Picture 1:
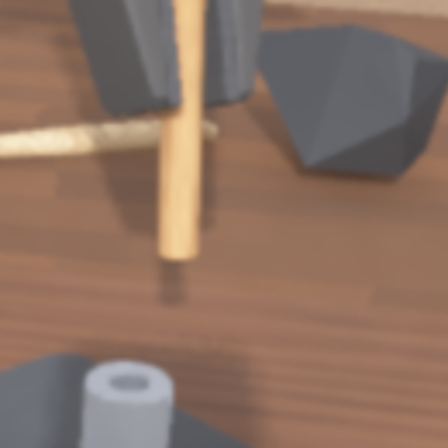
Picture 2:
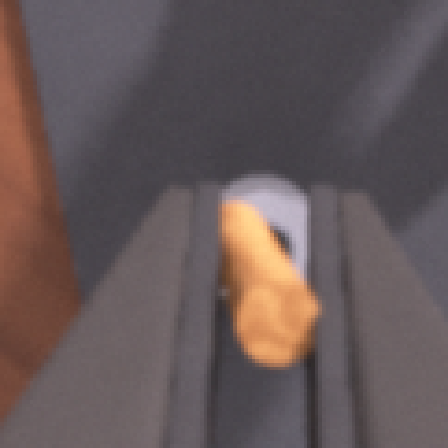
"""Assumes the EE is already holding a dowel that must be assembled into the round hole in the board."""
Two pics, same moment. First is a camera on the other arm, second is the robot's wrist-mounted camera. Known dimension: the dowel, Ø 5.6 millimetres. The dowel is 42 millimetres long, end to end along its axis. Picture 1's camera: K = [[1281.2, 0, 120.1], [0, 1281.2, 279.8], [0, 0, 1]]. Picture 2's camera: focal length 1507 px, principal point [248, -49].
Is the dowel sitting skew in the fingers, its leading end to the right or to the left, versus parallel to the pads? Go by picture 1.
right
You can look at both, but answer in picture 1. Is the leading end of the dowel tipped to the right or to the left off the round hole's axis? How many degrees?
4° right
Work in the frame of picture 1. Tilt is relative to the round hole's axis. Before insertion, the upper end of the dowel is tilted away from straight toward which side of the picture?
Left
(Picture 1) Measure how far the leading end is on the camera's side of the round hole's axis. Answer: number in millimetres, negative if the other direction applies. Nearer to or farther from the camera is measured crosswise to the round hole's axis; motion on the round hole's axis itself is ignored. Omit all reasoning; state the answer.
3
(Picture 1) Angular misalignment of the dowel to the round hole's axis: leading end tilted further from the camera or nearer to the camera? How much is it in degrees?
2° further
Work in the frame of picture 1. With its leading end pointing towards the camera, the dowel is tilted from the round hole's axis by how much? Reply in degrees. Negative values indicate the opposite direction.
-2
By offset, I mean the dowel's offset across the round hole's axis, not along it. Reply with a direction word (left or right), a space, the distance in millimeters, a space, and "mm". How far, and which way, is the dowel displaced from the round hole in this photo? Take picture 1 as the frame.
right 6 mm
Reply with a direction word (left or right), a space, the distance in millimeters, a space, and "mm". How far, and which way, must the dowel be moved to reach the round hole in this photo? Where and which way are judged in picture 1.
left 6 mm
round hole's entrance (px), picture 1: [129, 380]
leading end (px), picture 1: [178, 250]
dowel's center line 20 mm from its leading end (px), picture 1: [180, 116]
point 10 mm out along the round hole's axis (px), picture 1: [133, 321]
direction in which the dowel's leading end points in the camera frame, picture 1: [0.00, 0.91, 0.42]
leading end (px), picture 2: [234, 232]
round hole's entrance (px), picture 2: [263, 253]
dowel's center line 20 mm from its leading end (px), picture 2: [251, 267]
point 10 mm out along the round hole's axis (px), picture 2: [265, 268]
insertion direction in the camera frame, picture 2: [0.00, 0.04, 1.00]
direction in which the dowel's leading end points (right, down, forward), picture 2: [-0.08, 0.04, 1.00]
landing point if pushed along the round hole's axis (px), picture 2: [235, 201]
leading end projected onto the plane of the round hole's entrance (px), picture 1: [166, 392]
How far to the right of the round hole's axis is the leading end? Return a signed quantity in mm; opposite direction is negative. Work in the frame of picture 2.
-3
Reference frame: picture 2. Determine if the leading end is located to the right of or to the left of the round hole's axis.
left
